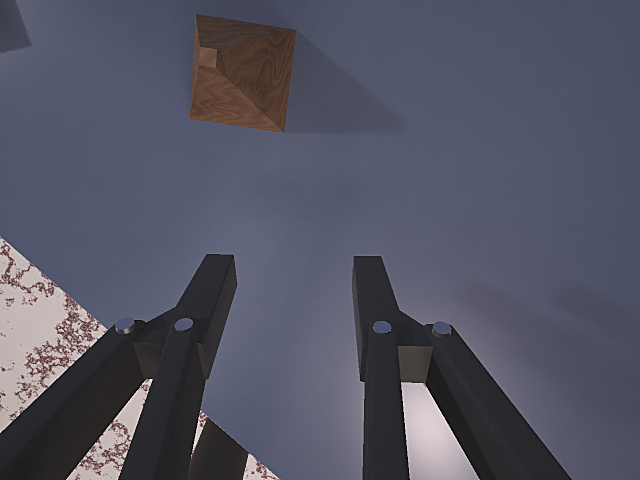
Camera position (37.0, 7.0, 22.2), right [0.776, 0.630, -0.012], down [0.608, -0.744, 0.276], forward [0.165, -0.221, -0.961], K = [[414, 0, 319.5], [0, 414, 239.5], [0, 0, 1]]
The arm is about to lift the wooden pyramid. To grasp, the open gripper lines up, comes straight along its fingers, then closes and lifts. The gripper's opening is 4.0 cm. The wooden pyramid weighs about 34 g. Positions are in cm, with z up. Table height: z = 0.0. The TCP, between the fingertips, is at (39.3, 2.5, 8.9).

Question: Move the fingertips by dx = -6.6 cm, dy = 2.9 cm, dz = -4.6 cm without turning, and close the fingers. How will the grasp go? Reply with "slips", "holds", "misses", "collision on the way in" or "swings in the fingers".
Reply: holds

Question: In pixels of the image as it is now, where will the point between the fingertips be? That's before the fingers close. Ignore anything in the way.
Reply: (219, 83)

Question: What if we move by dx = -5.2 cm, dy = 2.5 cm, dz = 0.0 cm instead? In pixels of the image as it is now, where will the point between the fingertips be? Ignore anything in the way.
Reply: (212, 112)
